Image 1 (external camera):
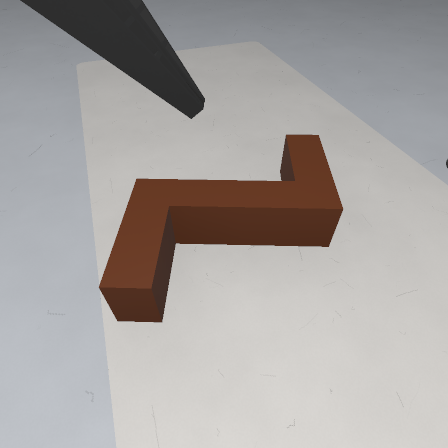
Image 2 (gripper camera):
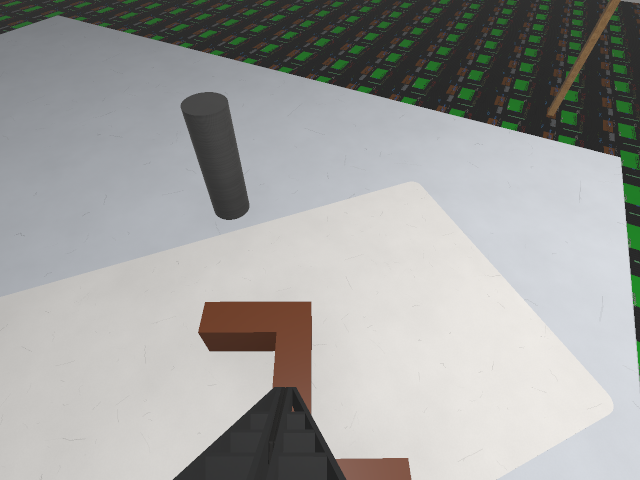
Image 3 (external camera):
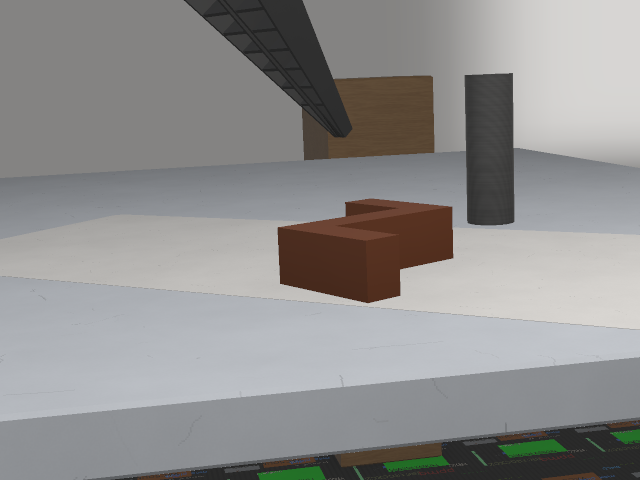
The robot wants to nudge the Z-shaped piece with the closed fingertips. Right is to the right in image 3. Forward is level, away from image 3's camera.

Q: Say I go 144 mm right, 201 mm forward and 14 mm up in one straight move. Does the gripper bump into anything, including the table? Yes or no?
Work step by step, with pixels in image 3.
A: Path of the gripper's tip: (343, 133) to (524, 91)
Height above the table: 84 mm to 98 mm
After 200 mm, a finger hits the cylinder at (494, 94).
Answer: Yes
